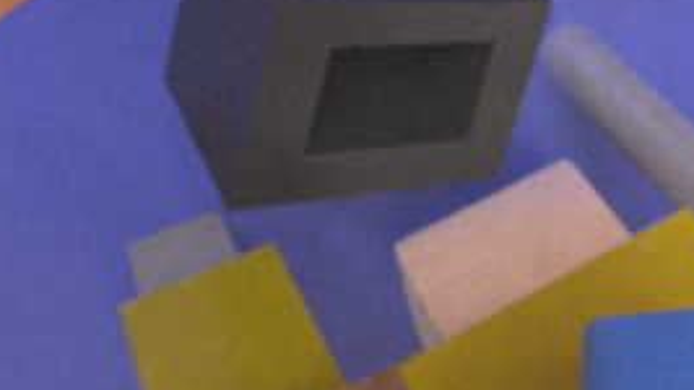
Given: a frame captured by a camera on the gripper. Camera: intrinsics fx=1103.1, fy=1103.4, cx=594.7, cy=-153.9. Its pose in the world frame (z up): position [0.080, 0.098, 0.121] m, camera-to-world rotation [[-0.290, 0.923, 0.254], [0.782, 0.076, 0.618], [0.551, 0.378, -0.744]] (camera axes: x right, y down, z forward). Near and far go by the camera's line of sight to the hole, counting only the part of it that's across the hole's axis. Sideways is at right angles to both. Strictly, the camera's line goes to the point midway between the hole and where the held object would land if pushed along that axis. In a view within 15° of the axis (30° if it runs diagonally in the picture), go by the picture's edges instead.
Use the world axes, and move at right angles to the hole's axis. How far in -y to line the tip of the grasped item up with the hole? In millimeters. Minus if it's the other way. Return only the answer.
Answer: 0.0
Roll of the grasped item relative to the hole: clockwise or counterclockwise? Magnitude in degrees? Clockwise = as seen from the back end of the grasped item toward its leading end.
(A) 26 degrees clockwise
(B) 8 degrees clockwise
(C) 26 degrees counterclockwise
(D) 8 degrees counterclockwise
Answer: C
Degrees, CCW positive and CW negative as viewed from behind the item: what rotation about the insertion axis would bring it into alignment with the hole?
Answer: -26°
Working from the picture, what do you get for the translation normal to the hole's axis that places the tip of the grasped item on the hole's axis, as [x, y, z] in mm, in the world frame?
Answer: [-3.2, 0.0, 0.0]
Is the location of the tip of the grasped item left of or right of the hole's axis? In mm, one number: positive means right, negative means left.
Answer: -2.2
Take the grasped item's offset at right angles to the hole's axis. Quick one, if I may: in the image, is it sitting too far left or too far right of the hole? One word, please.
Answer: left
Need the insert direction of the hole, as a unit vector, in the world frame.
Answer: [0.00, 0.00, -1.00]
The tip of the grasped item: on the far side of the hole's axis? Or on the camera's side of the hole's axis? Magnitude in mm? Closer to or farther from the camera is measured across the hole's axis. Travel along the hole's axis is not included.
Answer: 2.4 mm to the far side
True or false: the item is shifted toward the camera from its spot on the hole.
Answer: False
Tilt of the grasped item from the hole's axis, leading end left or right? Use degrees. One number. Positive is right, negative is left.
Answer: +3
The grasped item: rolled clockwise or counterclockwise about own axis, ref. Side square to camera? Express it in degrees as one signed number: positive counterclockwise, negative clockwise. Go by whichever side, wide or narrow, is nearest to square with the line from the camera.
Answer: -15
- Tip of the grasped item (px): (489,238)
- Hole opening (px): (405,98)
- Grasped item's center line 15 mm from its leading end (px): (546,325)
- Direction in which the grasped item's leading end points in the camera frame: [-0.51, -0.39, 0.77]
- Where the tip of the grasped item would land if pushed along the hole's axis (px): (399,118)
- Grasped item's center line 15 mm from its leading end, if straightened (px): (552,322)
